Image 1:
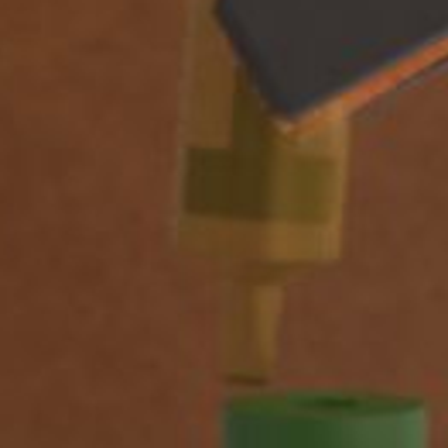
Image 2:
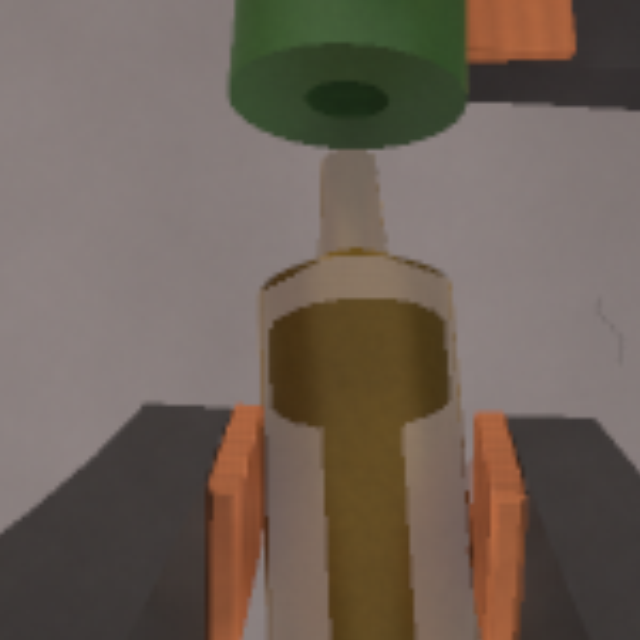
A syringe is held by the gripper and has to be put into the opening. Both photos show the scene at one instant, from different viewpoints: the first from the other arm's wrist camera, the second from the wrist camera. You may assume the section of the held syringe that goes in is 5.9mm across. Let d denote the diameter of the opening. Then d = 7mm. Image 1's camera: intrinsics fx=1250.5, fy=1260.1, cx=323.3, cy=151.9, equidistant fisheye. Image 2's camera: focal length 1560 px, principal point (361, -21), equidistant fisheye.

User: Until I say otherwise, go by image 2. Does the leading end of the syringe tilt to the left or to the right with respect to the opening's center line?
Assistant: left

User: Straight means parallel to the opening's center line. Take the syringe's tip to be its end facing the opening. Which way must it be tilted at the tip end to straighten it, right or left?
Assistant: right

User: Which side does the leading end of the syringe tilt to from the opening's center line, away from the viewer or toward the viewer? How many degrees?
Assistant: 5° away

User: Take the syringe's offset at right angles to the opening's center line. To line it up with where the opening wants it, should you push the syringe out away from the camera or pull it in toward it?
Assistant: Pull in

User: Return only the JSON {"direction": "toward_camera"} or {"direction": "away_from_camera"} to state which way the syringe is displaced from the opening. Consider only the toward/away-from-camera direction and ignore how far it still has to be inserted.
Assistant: {"direction": "away_from_camera"}

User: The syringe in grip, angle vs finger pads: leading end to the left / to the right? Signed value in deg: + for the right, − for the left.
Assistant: -5
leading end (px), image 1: (245, 380)
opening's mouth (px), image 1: (323, 403)
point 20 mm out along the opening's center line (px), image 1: (323, 196)
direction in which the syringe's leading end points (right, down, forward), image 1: [-0.08, 1.00, 0.01]
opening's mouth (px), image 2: (347, 100)
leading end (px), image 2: (348, 161)
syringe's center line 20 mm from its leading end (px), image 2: (359, 377)
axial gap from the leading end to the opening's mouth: 2 mm
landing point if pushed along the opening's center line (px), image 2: (349, 138)
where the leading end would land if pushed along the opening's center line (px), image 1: (245, 403)
